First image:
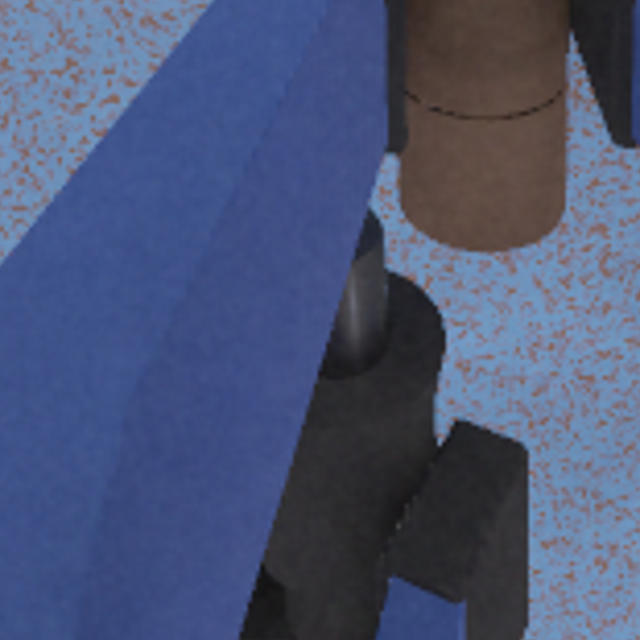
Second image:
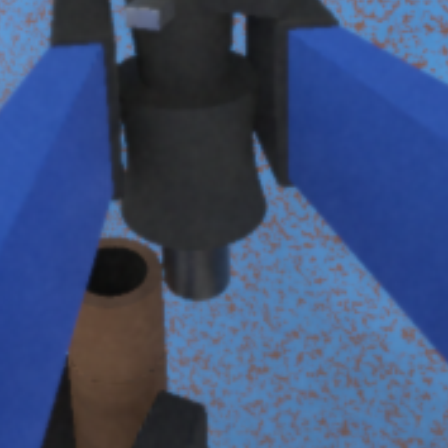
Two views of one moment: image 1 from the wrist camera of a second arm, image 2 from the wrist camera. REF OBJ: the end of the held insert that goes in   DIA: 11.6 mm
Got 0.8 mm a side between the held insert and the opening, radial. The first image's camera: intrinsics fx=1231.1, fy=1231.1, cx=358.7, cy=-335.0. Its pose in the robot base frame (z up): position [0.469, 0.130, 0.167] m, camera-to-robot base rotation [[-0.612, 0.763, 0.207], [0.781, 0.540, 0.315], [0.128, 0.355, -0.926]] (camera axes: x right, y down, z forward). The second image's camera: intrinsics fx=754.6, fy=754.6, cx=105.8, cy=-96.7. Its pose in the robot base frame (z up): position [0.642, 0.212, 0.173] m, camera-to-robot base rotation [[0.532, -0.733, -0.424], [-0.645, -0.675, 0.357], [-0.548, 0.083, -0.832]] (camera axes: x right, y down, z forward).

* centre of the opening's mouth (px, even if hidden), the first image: (481, 195)
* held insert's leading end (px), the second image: (197, 277)
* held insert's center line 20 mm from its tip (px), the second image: (190, 172)
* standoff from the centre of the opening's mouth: 3.8 mm
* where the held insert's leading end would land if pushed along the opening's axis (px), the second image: (197, 296)
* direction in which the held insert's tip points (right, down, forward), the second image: [0.08, 0.98, 0.20]
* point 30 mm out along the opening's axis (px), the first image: (481, 421)
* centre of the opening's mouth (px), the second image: (111, 270)
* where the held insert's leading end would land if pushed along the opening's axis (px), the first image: (331, 200)
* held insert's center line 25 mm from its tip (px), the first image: (343, 415)
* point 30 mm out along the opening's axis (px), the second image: (101, 122)
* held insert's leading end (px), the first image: (332, 230)
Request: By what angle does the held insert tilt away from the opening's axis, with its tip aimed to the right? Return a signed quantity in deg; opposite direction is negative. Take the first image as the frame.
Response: -1.5
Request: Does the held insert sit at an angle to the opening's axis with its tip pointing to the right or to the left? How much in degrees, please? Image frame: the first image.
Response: 1.5° left
